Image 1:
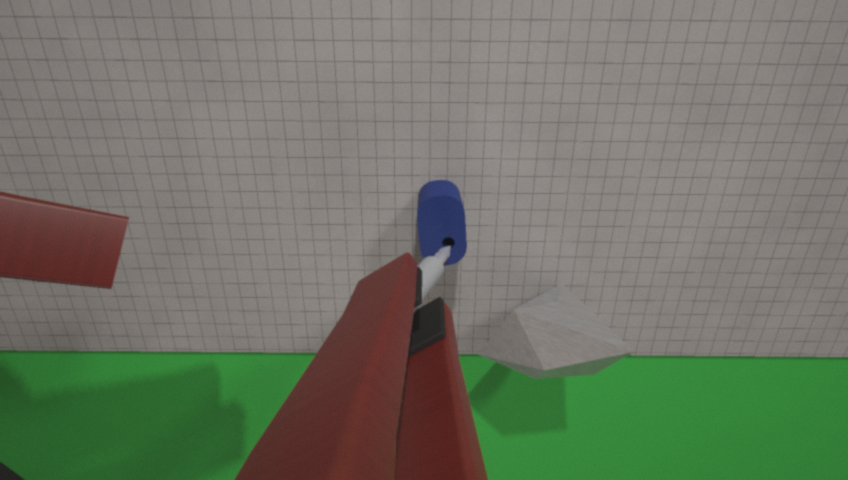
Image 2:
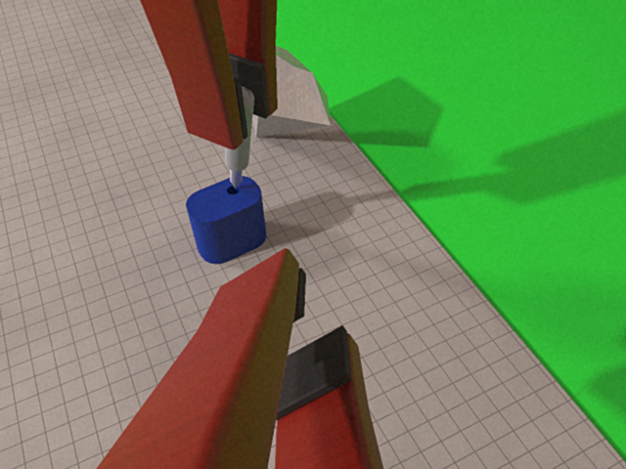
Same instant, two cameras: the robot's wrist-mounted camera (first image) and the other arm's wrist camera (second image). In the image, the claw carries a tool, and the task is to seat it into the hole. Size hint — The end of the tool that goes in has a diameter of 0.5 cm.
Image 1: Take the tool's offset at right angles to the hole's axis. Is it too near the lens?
No
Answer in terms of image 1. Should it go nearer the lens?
Yes
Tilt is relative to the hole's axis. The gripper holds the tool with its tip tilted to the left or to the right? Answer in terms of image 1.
The tip is tilted to the right.
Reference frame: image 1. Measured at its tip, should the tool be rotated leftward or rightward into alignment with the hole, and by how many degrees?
Leftward, 20°
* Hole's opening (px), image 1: [448, 243]
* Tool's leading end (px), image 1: [449, 246]
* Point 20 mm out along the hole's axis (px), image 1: [450, 261]
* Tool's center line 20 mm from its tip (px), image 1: [434, 264]
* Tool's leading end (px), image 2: [235, 187]
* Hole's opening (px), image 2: [233, 190]
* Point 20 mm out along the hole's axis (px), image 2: [227, 155]
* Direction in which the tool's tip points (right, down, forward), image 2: [-0.14, 0.39, 0.91]
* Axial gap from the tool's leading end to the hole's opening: 0.3 mm
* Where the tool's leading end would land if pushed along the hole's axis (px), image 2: [235, 188]
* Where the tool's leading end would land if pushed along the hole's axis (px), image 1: [449, 246]
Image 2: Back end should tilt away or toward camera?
away
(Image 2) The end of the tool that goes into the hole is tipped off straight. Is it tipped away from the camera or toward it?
away
